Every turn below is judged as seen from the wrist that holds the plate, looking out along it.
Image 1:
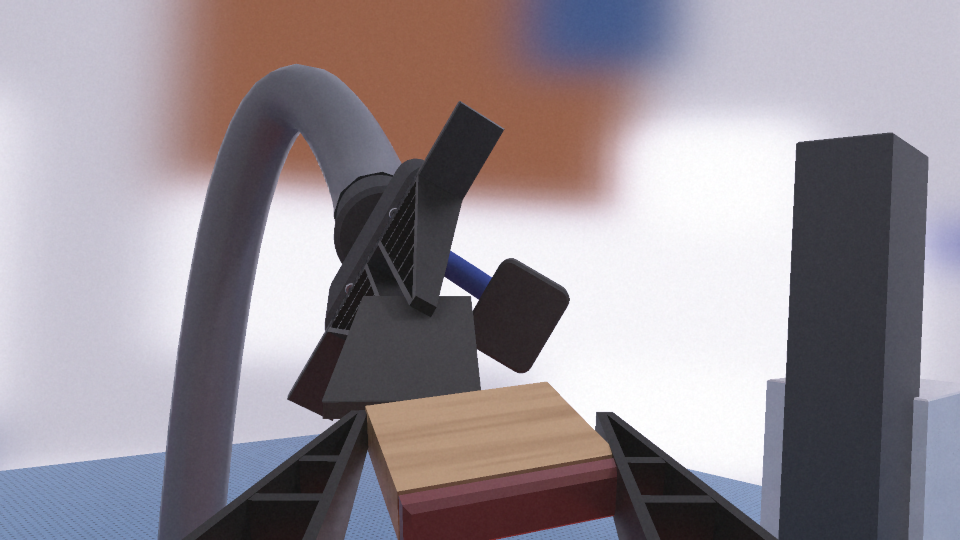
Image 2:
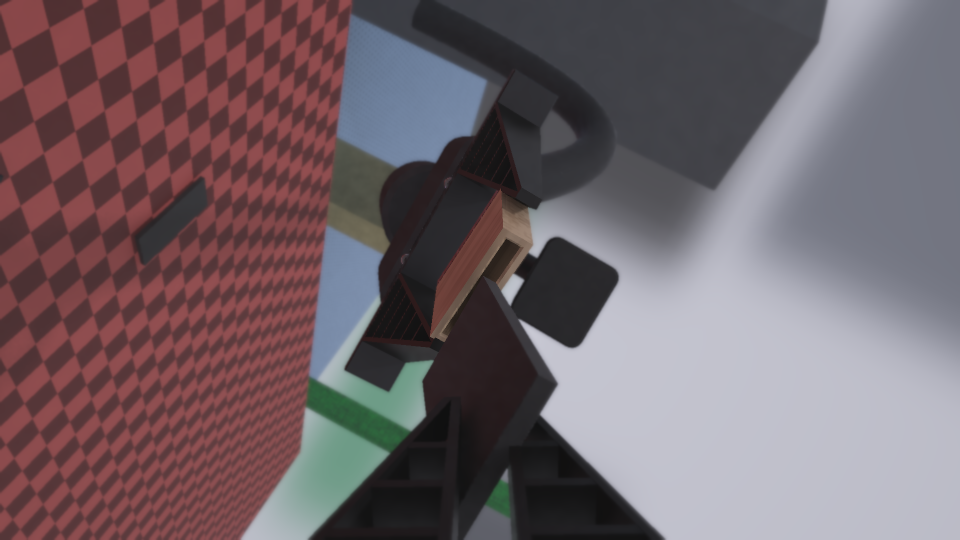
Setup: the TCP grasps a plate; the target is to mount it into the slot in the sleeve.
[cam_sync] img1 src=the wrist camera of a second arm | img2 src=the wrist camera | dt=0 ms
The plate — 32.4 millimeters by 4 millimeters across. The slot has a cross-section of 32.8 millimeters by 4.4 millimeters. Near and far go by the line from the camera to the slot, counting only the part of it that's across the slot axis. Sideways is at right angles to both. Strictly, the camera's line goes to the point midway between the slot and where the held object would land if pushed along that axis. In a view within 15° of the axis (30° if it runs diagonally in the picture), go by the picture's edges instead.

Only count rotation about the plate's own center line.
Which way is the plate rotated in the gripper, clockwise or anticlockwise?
Clockwise
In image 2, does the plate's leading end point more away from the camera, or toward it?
Away
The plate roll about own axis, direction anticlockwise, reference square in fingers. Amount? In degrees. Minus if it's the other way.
-31
